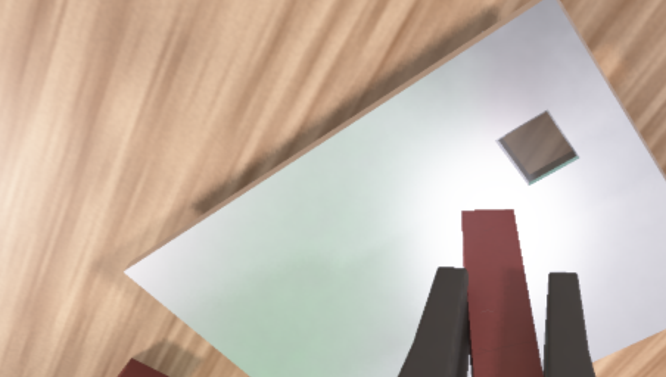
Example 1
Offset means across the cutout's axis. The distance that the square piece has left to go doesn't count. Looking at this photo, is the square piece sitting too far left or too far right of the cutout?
It's sitting too far left.
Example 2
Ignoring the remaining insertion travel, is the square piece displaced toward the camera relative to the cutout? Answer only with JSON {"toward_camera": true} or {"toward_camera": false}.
{"toward_camera": false}
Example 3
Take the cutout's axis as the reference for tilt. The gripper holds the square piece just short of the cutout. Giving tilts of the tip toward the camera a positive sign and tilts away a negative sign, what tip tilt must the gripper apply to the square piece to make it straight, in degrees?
+2°
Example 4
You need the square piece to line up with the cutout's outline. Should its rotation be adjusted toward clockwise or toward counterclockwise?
It should be adjusted toward counterclockwise.
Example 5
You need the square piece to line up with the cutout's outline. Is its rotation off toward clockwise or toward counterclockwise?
It's off toward clockwise.
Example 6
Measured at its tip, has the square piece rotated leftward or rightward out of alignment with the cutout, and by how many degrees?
Leftward, 6°
